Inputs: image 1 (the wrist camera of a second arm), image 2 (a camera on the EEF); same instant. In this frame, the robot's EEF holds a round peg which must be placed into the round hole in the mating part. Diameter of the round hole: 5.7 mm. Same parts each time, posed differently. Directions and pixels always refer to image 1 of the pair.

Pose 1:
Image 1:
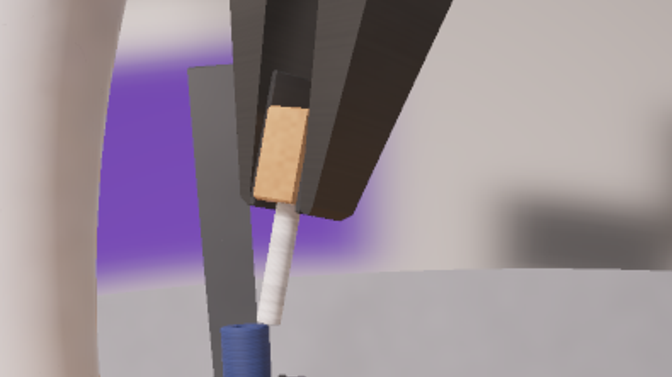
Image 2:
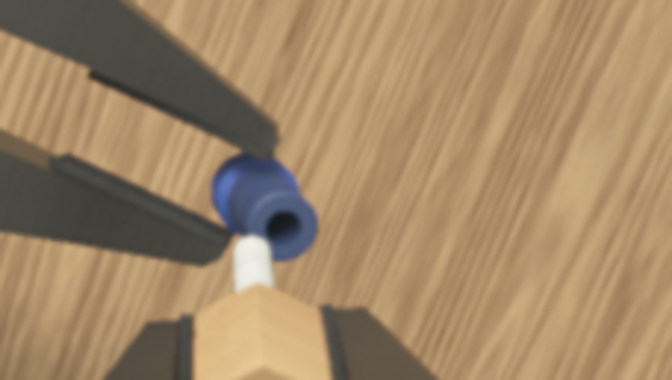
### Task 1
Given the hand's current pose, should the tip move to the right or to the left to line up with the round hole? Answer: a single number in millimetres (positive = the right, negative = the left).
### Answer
-5.3
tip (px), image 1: (268, 323)
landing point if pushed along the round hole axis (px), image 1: (268, 326)
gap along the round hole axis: 0.7 mm

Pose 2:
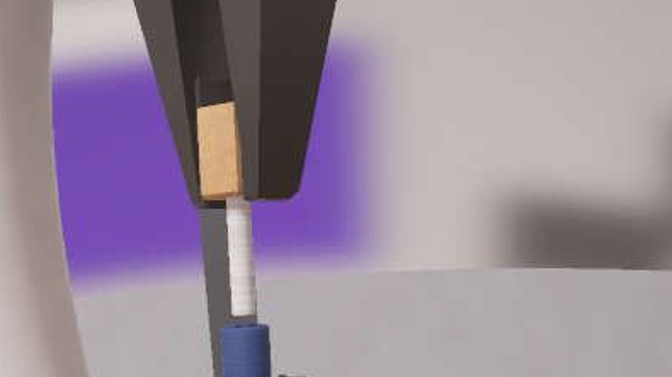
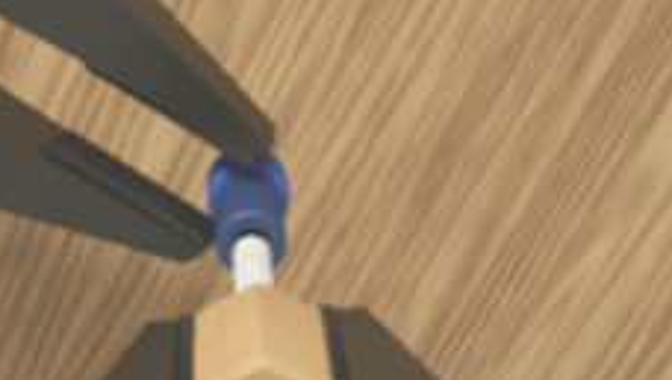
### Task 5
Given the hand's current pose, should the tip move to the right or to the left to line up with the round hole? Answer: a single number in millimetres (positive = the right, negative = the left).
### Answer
0.0
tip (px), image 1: (244, 314)
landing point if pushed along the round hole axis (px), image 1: (244, 325)
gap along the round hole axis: 2.6 mm
